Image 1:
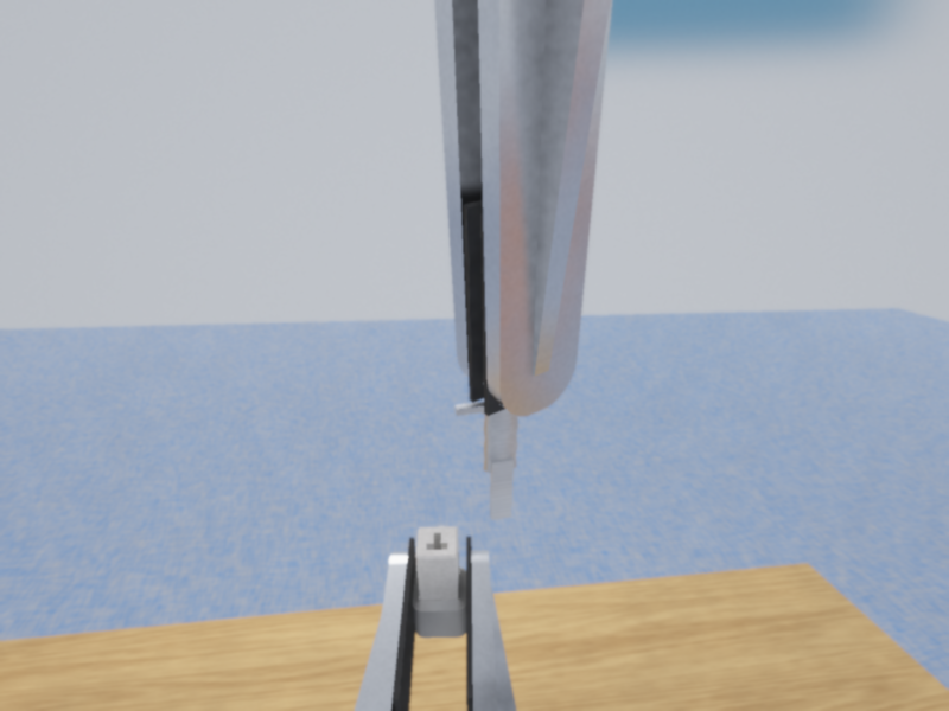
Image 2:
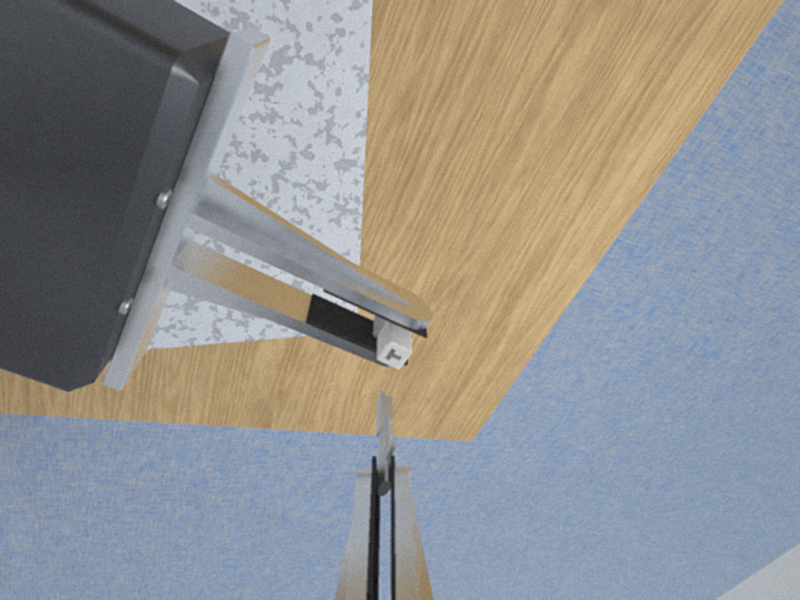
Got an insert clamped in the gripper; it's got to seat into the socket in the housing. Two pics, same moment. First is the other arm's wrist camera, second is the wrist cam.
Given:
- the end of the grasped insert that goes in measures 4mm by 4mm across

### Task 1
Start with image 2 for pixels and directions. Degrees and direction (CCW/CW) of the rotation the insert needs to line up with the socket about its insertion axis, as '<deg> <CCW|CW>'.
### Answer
12.1 CW
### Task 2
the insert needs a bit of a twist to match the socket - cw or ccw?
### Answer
cw
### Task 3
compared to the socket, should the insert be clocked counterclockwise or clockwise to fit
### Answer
clockwise
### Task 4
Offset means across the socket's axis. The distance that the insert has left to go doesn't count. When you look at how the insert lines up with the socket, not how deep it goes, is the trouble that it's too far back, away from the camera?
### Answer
Yes
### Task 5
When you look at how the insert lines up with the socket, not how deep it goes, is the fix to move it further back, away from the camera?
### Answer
No
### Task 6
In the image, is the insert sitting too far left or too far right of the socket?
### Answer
Left
